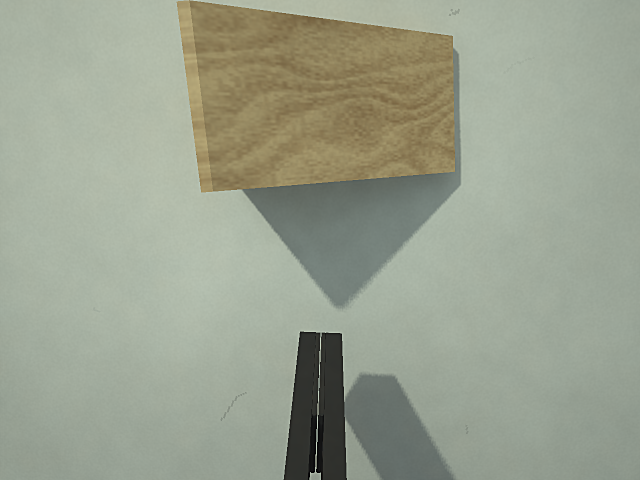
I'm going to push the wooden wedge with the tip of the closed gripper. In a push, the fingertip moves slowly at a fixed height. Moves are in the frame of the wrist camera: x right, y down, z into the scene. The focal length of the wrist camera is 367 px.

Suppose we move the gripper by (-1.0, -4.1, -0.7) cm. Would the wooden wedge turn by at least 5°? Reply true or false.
true

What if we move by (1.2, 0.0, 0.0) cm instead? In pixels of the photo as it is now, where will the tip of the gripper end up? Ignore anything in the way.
(376, 361)

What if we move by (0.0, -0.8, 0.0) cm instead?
(319, 324)
